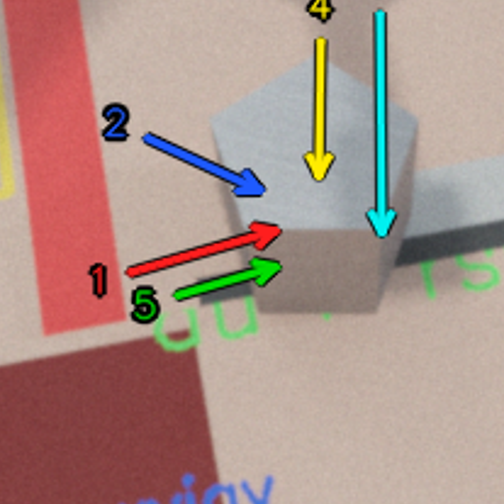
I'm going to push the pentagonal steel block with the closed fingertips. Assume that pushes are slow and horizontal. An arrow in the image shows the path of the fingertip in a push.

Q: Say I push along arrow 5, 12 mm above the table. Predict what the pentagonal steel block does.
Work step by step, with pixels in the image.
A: The push goes from (177, 295) to (276, 266).
In the image, it goes mostly right.
The center of mass is at (316, 197). Projected to the push's height, it's at (317, 219).
The push's line passes below the center of mass.
Pushing right, below the center of mass, turns it counterclockwise.
Answer: It slides, and turns counterclockwise by about 25° (seen from above).
